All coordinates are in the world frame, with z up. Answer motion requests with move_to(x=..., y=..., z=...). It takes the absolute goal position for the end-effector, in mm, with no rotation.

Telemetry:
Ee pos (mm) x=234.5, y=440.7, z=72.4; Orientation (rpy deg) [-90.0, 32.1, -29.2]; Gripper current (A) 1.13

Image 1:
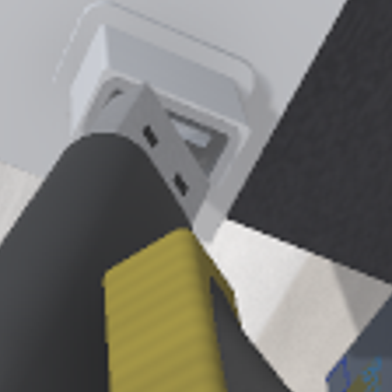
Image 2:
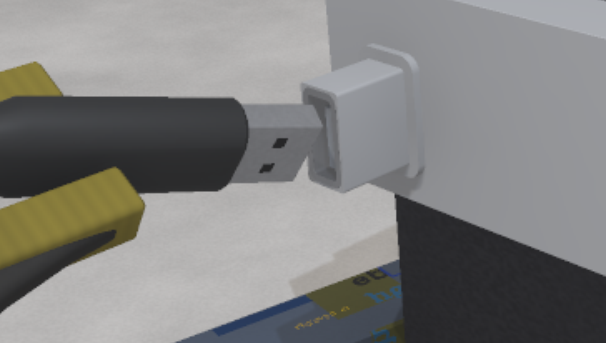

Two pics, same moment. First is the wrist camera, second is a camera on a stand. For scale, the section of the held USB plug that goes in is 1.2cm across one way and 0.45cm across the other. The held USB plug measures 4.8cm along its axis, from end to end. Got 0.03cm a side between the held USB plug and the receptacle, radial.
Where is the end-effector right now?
x=234.5, y=440.7, z=72.4
